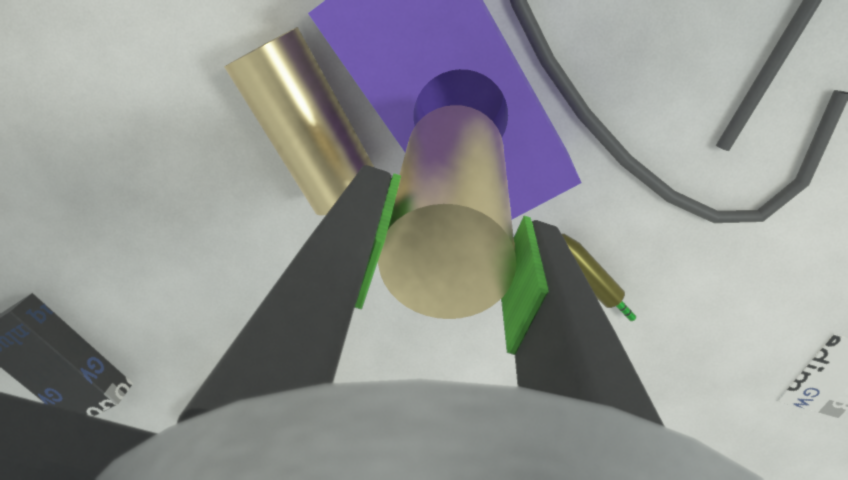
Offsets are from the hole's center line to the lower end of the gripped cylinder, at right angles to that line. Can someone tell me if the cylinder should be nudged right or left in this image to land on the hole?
It should be nudged right.
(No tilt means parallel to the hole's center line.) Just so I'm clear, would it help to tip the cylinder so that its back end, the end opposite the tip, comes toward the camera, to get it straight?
Yes
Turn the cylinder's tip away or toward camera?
away
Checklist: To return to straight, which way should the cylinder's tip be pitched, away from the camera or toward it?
The tip should be pitched 2° away from the camera.
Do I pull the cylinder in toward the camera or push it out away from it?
Pull it in toward the camera, 4 mm.
